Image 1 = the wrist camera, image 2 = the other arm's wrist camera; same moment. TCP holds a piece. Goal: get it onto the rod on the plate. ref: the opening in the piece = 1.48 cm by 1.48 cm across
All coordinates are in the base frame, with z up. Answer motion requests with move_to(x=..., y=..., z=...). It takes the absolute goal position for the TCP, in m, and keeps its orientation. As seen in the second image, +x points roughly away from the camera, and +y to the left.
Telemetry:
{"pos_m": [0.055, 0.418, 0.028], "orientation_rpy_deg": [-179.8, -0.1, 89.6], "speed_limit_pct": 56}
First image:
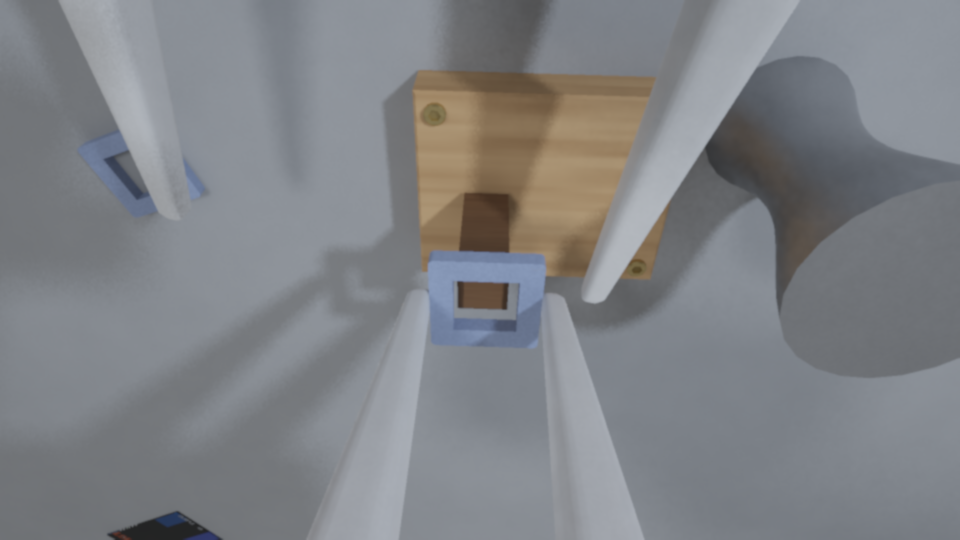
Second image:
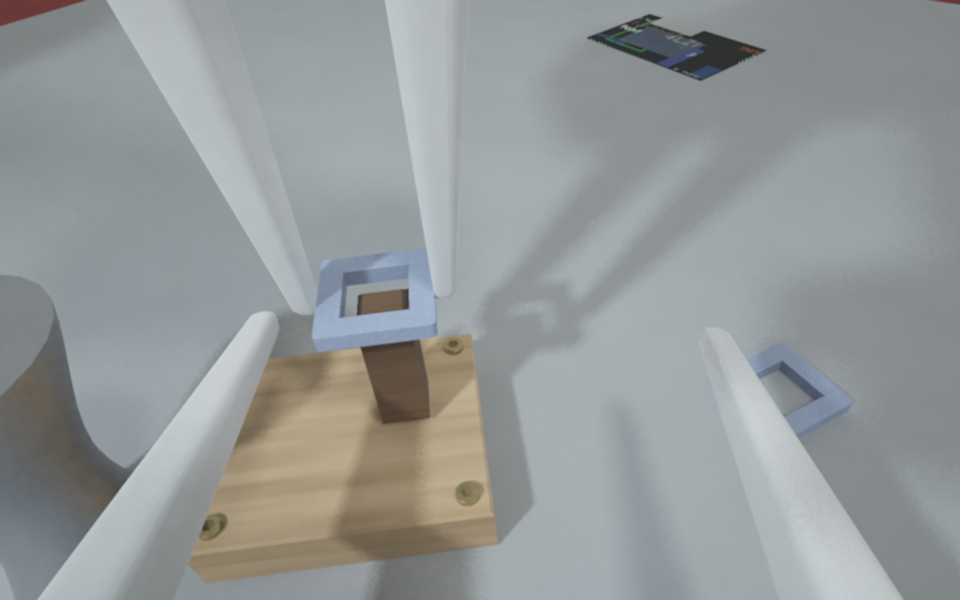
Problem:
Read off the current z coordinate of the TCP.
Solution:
0.028
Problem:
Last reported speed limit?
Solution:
56%
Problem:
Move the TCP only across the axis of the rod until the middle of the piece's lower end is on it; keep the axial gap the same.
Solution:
move_to(x=0.055, y=0.417, z=0.028)
